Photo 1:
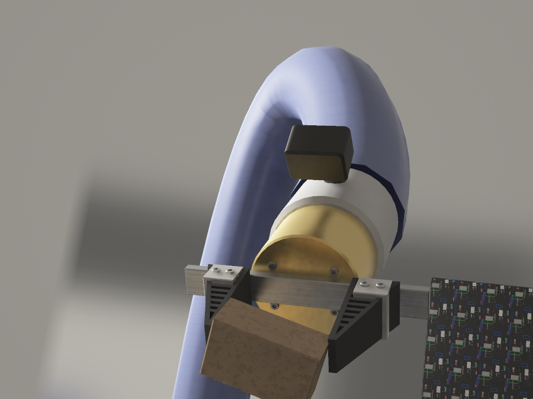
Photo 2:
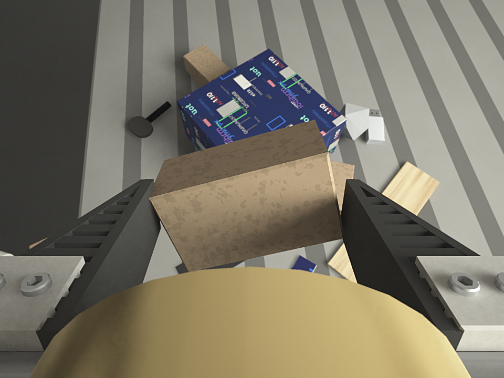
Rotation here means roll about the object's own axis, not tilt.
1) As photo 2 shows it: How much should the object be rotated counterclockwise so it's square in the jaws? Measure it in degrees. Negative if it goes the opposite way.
-16

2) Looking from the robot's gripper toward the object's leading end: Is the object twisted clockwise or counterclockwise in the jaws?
Counterclockwise

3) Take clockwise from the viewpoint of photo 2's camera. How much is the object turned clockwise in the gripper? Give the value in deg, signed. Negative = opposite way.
-16

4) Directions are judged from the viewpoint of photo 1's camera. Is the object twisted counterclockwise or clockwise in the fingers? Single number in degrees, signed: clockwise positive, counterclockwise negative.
+16
